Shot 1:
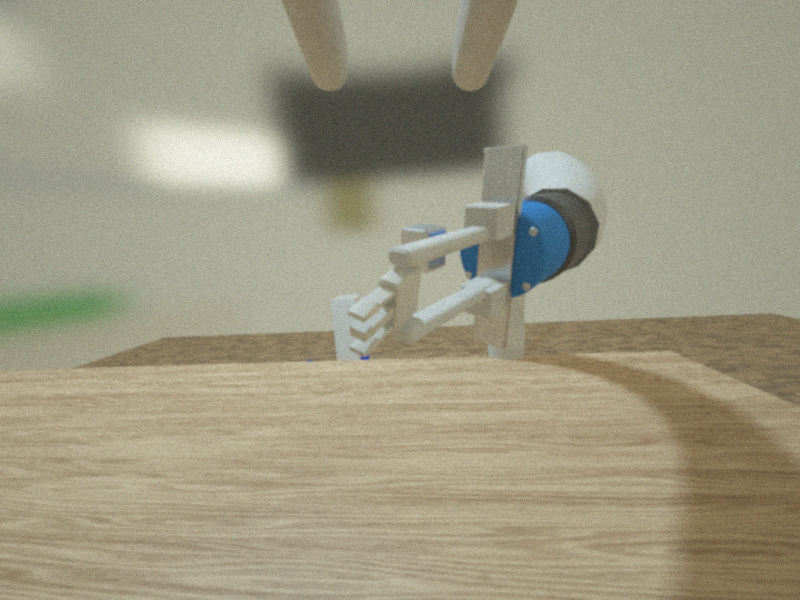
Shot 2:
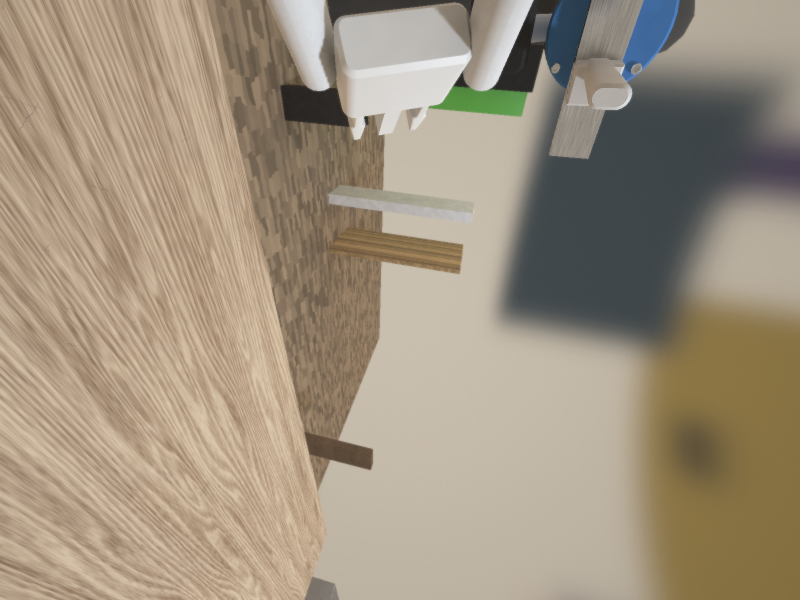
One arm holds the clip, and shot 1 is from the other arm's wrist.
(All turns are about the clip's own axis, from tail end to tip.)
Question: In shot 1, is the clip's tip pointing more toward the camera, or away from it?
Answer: Toward
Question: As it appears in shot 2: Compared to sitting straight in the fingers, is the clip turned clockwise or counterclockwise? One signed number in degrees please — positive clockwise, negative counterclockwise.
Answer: -12
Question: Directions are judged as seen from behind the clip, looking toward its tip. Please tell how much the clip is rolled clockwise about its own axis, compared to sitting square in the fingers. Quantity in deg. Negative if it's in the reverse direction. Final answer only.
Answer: -12
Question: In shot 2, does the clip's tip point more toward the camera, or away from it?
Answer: Away
